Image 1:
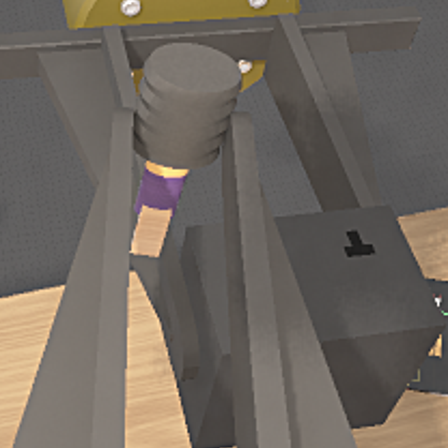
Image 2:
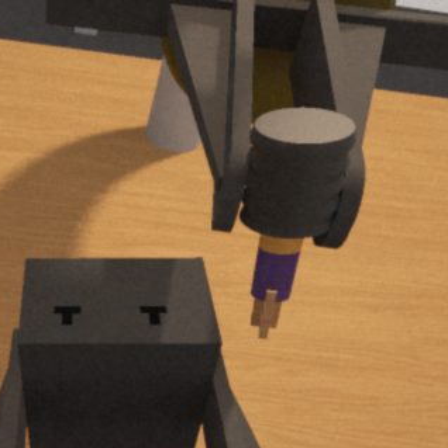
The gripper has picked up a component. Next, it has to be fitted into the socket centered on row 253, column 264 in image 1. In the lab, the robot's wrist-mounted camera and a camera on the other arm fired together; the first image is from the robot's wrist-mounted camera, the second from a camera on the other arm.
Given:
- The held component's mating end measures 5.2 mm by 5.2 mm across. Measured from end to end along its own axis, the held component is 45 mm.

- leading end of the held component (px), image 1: [145, 244]
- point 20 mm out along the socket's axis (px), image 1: [285, 187]
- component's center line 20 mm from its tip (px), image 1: [164, 175]
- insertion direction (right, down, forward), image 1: [-0.07, 0.68, 0.73]
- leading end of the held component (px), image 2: [262, 330]
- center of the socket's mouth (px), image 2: [154, 315]
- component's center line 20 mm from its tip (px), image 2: [277, 255]
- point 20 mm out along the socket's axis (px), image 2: [163, 240]
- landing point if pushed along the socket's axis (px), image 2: [262, 331]
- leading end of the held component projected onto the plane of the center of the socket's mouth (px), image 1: [144, 245]
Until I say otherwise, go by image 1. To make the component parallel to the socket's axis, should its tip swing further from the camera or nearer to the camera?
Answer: further
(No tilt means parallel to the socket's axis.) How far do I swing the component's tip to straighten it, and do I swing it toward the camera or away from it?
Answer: 2°, away from the camera
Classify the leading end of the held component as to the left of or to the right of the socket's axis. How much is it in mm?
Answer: 22 mm left
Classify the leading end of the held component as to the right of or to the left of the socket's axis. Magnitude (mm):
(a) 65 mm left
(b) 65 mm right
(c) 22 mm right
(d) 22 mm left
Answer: d
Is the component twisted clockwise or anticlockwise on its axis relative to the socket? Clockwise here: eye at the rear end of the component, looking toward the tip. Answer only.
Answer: clockwise
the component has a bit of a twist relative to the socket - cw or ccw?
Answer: cw
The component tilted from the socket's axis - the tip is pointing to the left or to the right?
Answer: left
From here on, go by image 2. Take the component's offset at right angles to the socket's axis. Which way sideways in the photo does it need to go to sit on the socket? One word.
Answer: left
